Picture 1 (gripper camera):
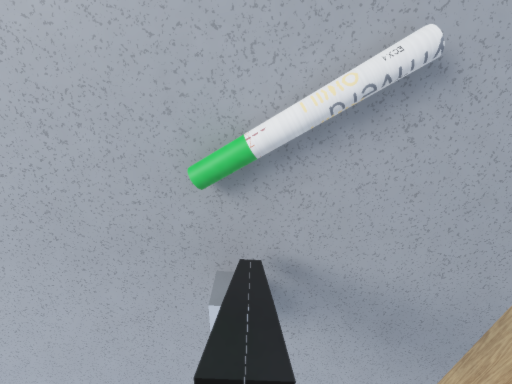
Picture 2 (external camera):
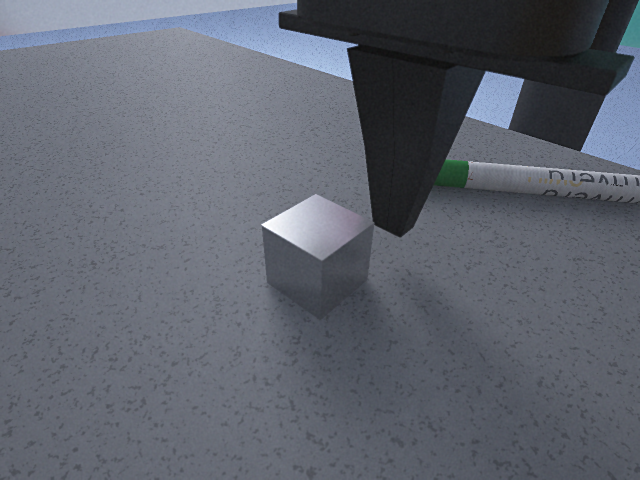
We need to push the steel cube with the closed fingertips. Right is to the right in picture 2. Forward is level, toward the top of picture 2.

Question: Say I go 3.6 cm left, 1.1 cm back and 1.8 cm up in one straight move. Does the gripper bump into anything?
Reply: Yes.
